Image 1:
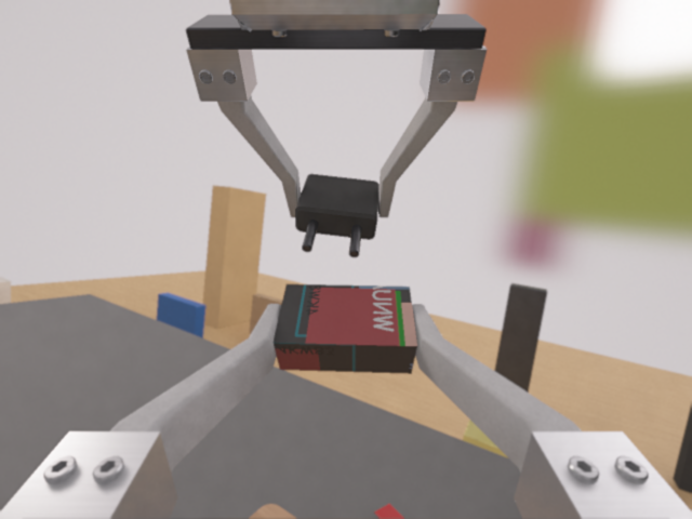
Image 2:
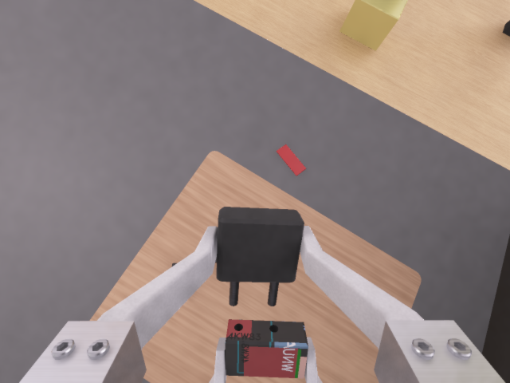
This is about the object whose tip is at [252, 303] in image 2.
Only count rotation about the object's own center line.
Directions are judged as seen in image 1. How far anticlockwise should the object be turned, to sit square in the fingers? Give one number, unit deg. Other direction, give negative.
4
